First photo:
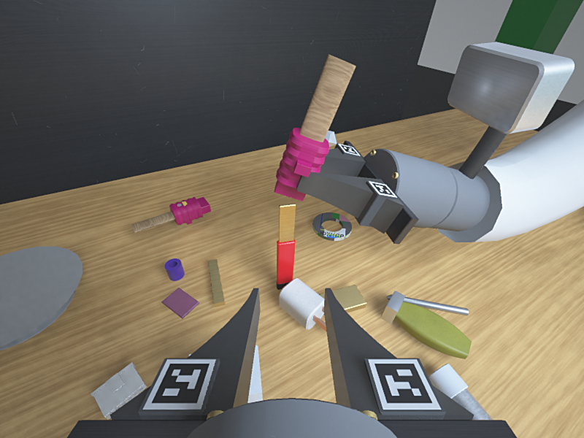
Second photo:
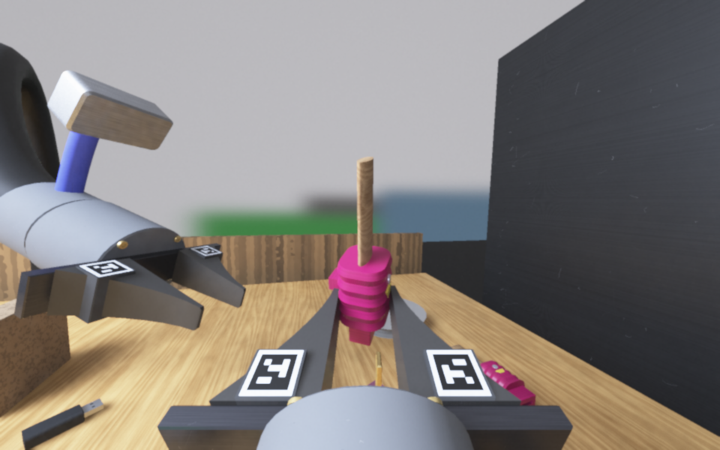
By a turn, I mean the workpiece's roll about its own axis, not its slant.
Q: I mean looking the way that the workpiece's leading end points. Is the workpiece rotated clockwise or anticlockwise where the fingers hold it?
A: Clockwise

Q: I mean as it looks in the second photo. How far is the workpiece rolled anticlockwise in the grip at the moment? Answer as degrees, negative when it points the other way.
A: -17

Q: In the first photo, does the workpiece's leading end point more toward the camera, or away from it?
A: Away
